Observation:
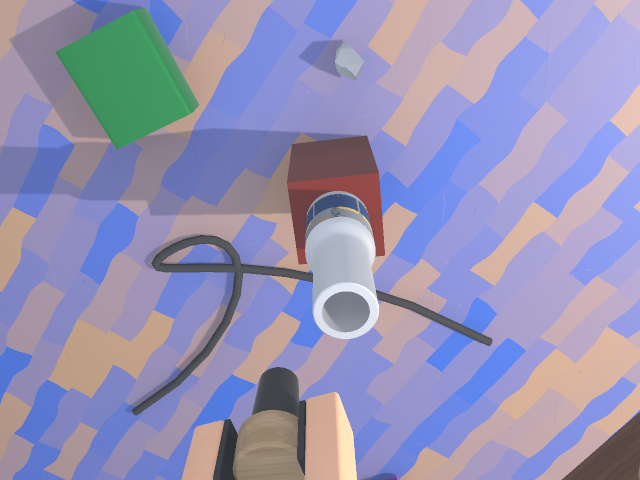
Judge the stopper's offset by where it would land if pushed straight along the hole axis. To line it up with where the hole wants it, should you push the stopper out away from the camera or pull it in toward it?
Pull in

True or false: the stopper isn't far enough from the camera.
False

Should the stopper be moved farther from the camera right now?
No

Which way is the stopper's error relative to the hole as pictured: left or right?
Left

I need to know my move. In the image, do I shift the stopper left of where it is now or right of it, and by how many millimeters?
Right of it, 20.7 mm
